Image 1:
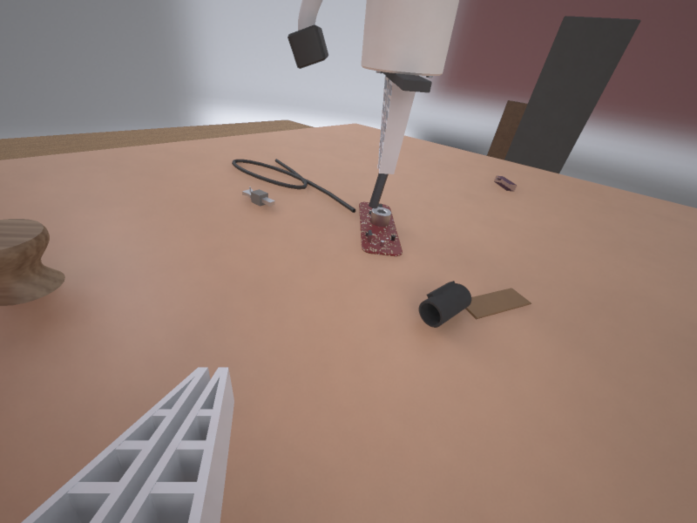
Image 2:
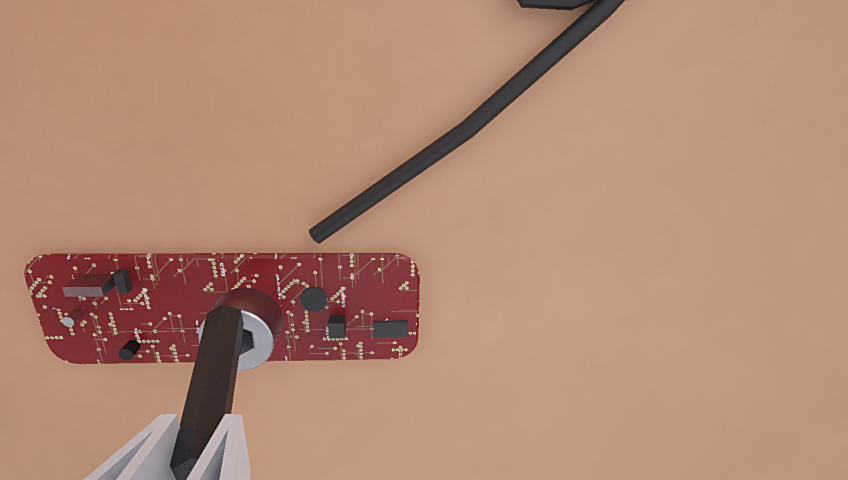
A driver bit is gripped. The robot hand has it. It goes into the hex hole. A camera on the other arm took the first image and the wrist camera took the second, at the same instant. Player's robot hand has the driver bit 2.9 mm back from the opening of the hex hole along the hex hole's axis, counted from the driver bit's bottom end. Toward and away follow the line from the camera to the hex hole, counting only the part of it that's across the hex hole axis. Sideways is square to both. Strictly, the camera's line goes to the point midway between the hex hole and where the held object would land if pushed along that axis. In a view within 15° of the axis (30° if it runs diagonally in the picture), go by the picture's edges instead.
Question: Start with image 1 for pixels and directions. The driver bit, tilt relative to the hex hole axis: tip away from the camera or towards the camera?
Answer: towards
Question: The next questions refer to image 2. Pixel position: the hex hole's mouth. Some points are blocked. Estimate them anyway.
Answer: (235, 341)
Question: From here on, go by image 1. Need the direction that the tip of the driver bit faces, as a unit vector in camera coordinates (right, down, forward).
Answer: [-0.27, 0.88, 0.39]
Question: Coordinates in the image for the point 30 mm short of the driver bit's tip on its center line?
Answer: (382, 176)
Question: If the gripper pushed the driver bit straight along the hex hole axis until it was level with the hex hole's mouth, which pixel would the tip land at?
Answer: (372, 210)
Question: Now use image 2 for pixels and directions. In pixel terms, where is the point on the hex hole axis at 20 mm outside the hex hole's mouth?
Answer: (208, 393)
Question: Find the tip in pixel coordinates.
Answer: (225, 317)
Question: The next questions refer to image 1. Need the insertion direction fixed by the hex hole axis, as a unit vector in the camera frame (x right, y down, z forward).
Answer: [-0.13, 0.82, 0.55]
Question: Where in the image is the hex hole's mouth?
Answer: (381, 211)
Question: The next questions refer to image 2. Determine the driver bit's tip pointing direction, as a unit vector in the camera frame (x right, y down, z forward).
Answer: [-0.22, -0.52, 0.83]
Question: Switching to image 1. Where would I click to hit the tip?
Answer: (372, 207)
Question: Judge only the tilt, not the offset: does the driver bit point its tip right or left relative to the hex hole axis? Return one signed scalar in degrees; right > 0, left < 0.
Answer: -7
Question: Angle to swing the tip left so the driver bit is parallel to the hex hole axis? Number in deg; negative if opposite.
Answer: -7
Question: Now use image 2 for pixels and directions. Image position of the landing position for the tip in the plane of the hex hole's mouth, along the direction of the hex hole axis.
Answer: (229, 311)
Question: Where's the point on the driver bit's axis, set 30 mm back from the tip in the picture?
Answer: (207, 414)
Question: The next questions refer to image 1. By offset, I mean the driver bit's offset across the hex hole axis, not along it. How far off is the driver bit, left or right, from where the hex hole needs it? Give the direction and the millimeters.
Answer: 9.3 mm left
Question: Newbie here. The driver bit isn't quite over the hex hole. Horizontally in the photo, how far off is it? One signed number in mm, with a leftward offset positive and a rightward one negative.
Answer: +9.3 mm
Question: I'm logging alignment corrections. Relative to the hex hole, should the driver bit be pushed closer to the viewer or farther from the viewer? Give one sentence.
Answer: It should be pushed farther from the viewer.
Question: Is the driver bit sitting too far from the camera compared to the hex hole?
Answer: No
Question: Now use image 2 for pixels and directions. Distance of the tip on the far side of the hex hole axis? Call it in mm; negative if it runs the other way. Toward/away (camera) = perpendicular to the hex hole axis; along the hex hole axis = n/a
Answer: -7.9
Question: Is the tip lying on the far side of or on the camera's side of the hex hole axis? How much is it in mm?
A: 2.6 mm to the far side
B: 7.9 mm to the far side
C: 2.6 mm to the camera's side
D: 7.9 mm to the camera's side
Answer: D
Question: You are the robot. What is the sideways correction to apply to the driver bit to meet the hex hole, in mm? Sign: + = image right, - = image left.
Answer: +5.1 mm
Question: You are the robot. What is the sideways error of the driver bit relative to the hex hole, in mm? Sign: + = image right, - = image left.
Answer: -5.1 mm
